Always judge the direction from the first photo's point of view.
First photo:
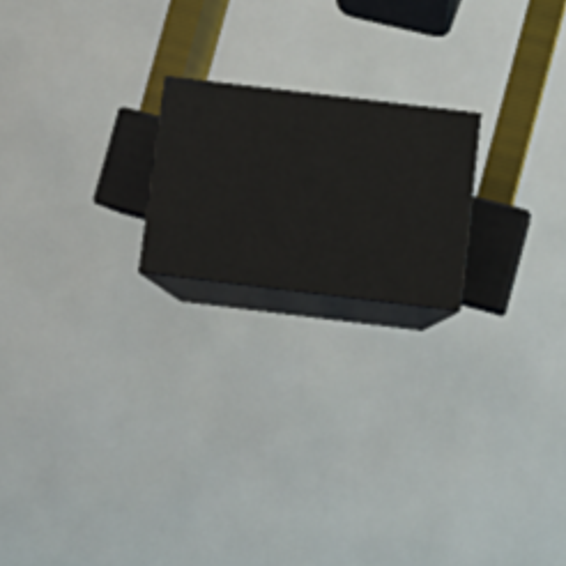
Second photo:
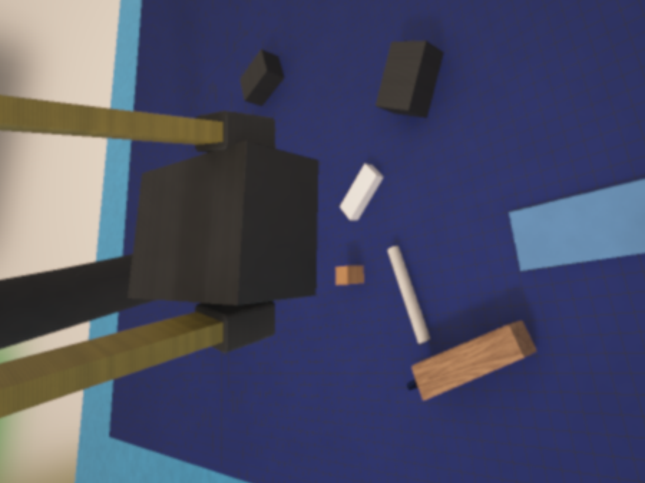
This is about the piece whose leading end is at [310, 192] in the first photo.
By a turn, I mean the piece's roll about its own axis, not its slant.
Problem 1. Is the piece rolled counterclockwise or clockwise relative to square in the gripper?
Counterclockwise
